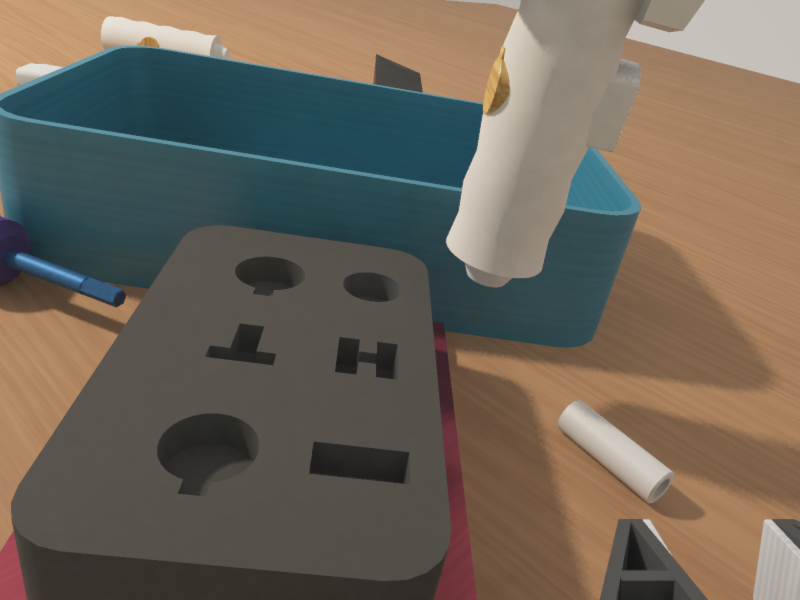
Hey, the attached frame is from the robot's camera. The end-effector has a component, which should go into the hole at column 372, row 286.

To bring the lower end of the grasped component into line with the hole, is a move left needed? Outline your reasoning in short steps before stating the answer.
Lower end at (486, 276), hole at (372, 286)
Gap along the axis ≈ 2.7 mm
Pushed straight in, it lands at (483, 286)
Its miss has a component of 109.1 px right
Scale that way ≈ 4.43 px/mm
Offset = 109.1 / 4.43 = 24.6 mm
=> yes

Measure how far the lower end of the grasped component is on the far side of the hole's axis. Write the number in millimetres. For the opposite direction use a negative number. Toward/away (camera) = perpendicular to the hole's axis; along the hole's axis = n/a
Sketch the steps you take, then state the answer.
Lower end at (486, 276), hole at (372, 286)
Gap along the axis ≈ 2.7 mm
Pushed straight in, it lands at (483, 286)
Its miss has a component of 22.3 px to the far side
Scale that way ≈ 2.09 px/mm
Offset = 22.3 / 2.09 = 10.7 mm
=> +10.7

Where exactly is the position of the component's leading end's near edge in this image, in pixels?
(485, 285)

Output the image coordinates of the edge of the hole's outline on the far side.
(377, 273)

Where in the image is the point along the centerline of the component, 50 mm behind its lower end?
(561, 55)

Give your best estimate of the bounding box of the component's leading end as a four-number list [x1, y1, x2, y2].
[466, 266, 505, 287]

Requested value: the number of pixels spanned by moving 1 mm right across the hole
4.6

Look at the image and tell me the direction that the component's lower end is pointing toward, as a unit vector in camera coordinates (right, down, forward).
[-0.23, 0.84, 0.49]

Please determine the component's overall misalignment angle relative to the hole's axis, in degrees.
4 deg
